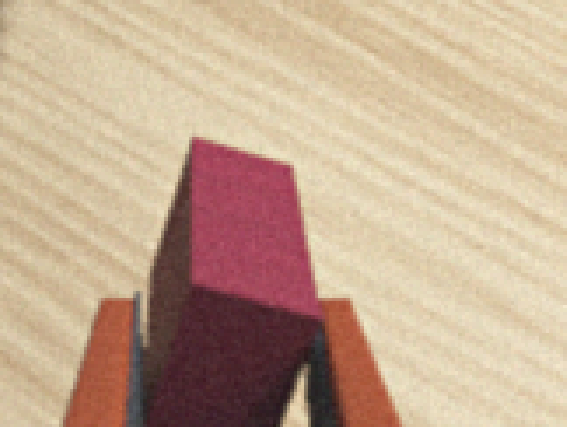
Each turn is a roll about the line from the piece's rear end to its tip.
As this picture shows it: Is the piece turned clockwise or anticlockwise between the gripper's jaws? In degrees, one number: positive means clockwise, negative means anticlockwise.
17
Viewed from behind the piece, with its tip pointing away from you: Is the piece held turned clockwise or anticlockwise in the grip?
clockwise
